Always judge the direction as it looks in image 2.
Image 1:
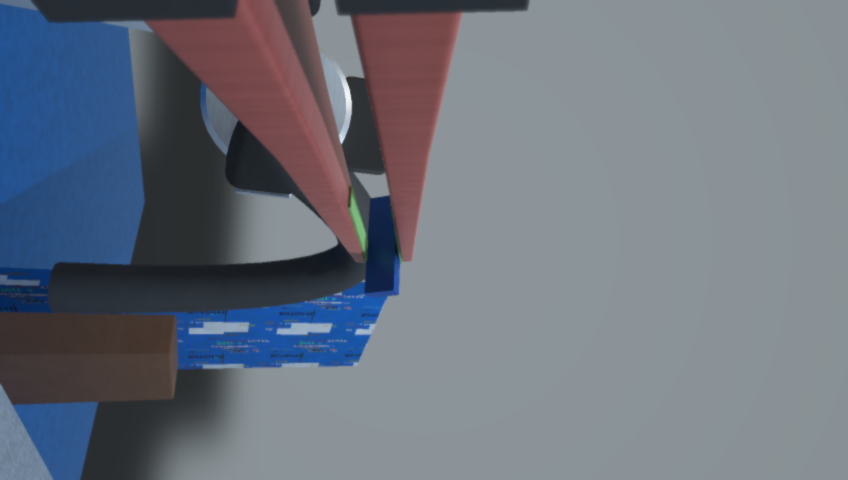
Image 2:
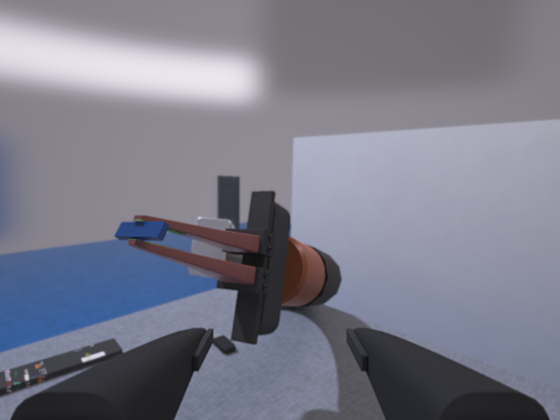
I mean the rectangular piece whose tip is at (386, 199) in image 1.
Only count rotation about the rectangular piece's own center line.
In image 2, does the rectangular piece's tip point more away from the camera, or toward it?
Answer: toward
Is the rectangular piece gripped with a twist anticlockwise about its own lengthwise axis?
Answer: no
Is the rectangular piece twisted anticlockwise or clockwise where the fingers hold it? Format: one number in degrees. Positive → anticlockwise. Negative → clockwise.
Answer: -17
